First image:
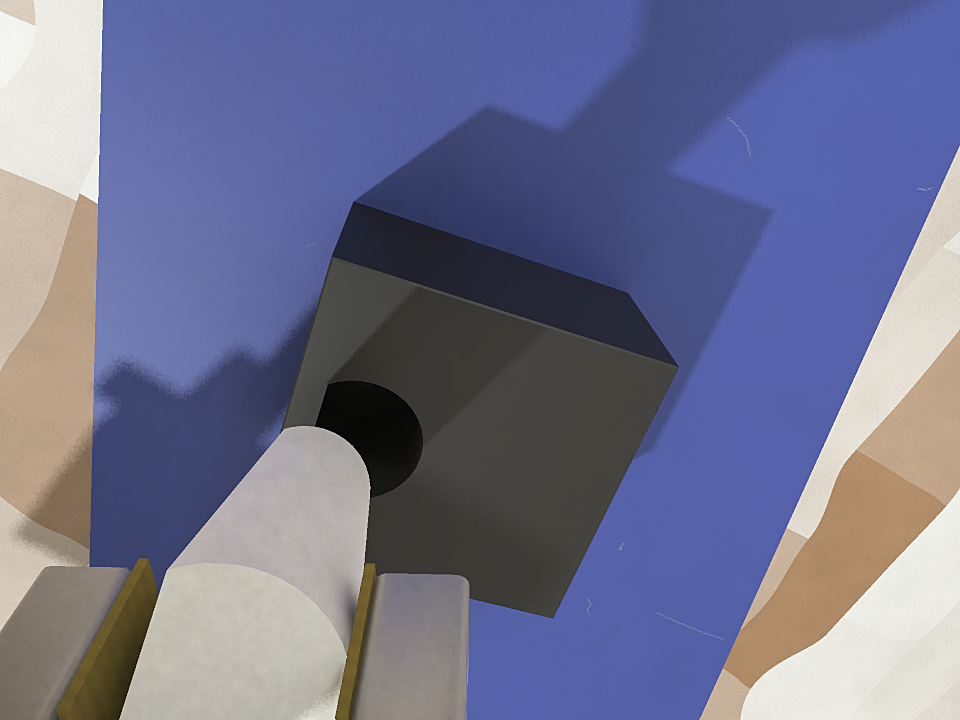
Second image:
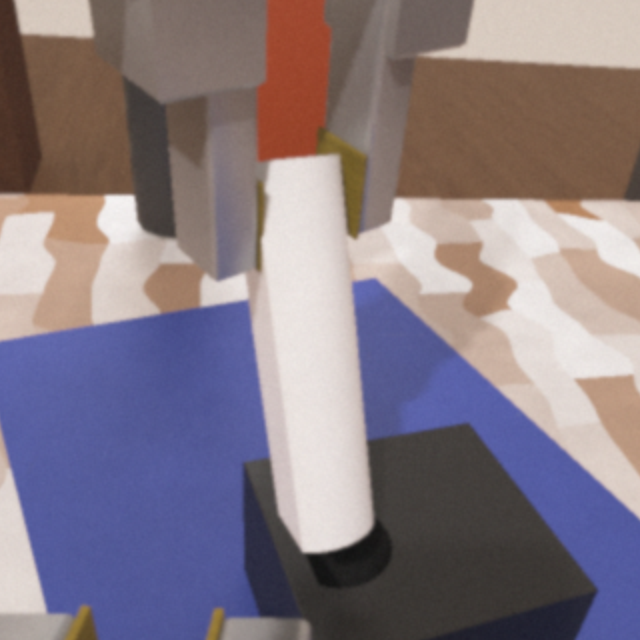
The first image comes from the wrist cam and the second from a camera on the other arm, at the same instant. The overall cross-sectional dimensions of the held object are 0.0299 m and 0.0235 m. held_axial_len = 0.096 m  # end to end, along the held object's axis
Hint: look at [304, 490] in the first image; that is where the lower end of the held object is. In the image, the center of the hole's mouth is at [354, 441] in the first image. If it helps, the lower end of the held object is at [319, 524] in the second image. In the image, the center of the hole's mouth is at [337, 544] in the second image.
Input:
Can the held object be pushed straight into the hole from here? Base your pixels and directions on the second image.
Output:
No. Tilt the held object's rear end 10.9° right and 17.7° closer to the camera, pivoting on its tip. Move the held object 6 mm right and 9 mm farther from the camera. Then guide it straight in.
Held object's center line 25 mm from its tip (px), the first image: [291, 520]
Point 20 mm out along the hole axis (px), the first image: [346, 487]
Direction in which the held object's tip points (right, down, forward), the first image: [-0.12, -0.07, 0.99]
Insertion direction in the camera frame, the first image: [-0.06, -0.41, 0.91]
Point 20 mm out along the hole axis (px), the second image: [342, 496]
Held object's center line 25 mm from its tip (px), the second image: [309, 441]
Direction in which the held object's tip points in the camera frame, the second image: [0.09, 0.93, 0.34]
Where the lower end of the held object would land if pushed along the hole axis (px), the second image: [316, 564]
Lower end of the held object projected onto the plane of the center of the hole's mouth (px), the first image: [314, 452]
